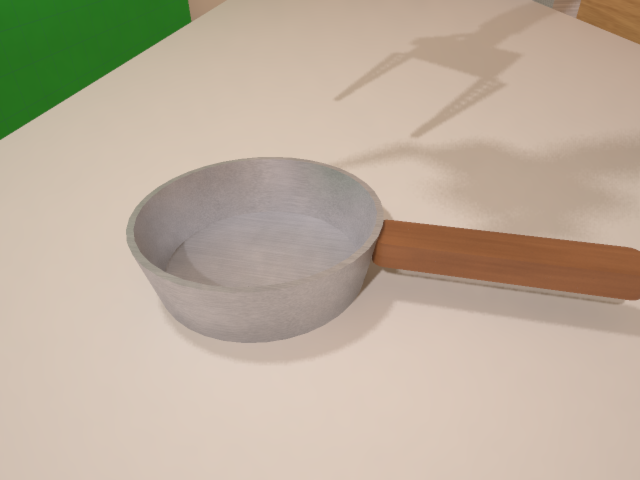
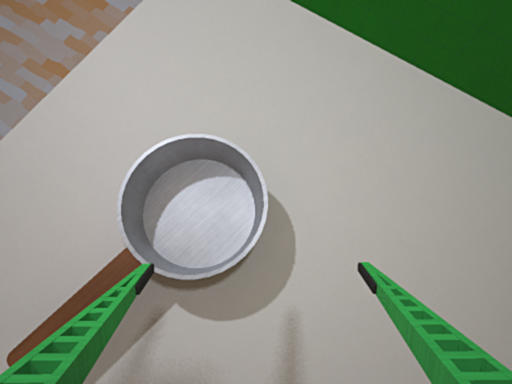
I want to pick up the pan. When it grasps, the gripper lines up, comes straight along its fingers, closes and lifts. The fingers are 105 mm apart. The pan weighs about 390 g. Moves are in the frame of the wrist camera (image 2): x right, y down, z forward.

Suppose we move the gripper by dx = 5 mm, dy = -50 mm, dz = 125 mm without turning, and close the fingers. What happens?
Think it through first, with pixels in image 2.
Open fingertips: (203, 180) and (320, 179)
Their height above the table: 31 mm
Way in: clear.
The fingers overlap it by 8 mm from their tips.
Width at the pads: 6 mm
Once gripped, the pads press on it about 15° from head-on.
Weight: about 390 g
Center of mass: (188, 216)
That's more twist than the pads can resist.
Answer: It swings in the fingers, since they grip too far from its center of mass.
